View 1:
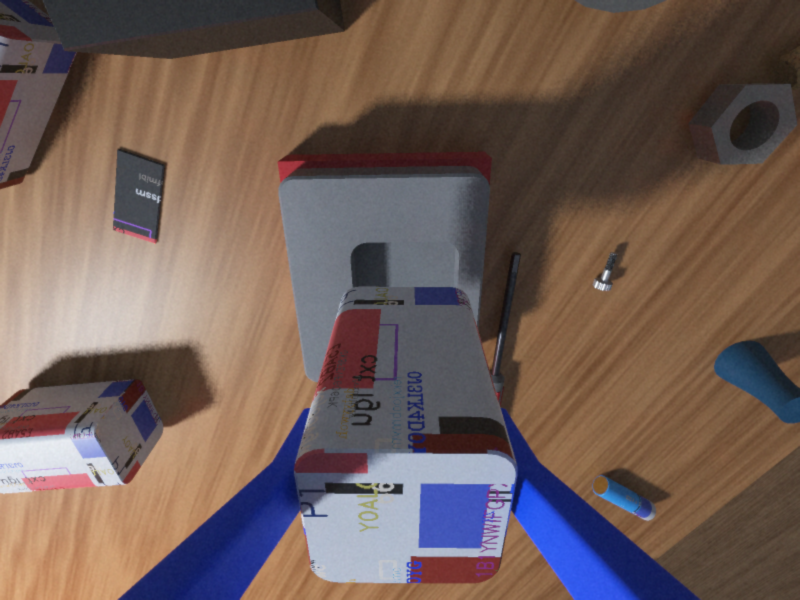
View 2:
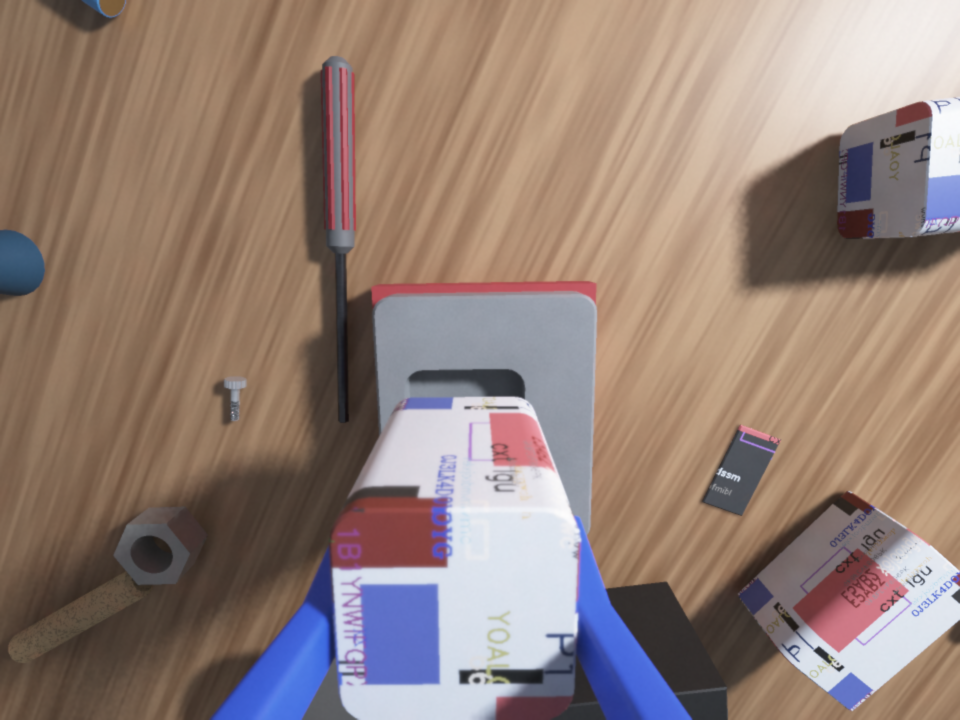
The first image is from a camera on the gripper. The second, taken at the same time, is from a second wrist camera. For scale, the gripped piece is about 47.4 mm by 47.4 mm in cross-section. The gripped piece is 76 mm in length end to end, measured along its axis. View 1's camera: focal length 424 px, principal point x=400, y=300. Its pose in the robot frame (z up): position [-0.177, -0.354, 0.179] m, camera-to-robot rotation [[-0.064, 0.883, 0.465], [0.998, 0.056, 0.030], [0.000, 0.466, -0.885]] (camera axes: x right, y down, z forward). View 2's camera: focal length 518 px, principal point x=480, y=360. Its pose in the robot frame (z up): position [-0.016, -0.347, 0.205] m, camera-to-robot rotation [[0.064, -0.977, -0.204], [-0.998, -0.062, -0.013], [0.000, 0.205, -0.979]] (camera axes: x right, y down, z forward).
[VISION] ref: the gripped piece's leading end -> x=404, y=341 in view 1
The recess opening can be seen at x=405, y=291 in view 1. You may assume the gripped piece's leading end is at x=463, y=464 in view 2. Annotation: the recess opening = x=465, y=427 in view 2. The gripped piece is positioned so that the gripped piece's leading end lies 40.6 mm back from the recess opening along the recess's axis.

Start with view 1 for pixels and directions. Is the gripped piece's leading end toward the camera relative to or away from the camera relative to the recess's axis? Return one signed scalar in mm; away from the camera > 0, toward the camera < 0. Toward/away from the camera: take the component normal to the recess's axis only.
1.0
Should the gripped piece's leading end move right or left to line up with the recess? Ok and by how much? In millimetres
0.6 mm right
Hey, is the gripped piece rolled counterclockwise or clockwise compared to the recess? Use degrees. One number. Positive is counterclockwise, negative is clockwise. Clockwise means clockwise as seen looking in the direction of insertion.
-1
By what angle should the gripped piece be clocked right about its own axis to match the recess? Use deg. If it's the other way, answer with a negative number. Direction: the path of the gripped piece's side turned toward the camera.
-1
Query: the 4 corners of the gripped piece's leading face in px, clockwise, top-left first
x=341, y=287, x=469, y=287, x=460, y=388, x=348, y=387
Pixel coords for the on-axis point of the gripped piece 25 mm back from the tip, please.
x=405, y=382
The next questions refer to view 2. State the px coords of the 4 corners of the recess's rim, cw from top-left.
x=403, y=370, x=525, y=368, x=525, y=481, x=408, y=483
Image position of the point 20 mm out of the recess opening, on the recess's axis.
x=464, y=445
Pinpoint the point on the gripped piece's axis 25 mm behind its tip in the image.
x=462, y=498
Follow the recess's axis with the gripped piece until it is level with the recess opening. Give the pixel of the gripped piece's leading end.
x=466, y=425
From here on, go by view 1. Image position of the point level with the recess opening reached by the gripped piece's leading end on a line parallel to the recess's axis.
x=404, y=293
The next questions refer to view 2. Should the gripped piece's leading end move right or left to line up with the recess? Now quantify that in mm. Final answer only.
0.4 mm left
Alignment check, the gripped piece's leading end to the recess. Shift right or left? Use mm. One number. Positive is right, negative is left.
-0.4
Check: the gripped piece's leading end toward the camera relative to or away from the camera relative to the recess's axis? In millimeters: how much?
1.1 mm toward
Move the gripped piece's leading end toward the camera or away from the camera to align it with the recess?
Away
